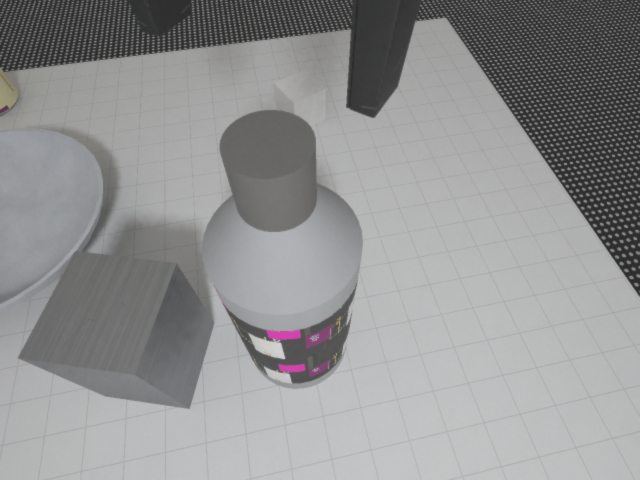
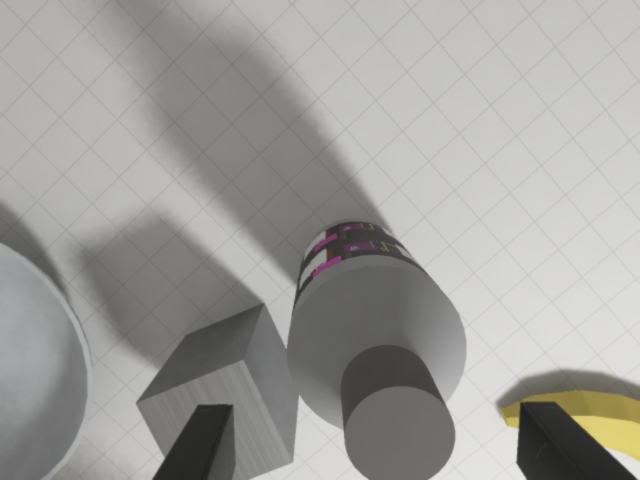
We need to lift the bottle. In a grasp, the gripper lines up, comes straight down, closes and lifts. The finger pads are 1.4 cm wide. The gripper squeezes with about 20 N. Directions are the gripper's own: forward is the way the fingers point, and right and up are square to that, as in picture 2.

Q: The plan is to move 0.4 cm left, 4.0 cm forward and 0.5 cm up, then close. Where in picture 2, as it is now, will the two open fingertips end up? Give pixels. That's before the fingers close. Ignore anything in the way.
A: [242, 340] and [449, 338]

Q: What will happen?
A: A finger catches its edge, and pushes it aside.

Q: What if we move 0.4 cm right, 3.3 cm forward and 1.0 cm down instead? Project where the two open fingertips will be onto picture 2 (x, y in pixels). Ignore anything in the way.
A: [272, 401] and [485, 399]

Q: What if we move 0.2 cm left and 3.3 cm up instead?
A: [215, 283] and [516, 280]
